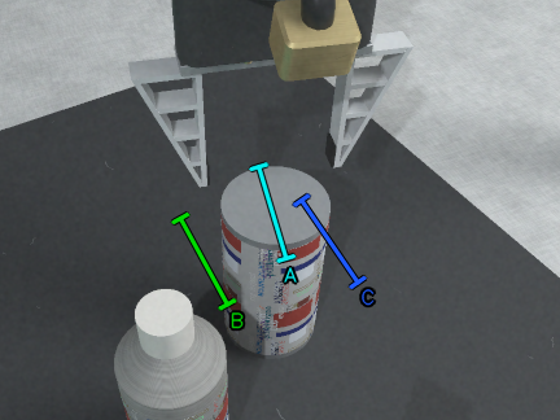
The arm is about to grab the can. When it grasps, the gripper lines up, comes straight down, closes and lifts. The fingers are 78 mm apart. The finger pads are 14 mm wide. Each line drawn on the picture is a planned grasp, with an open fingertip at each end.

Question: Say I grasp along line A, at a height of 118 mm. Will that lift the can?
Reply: Yes.
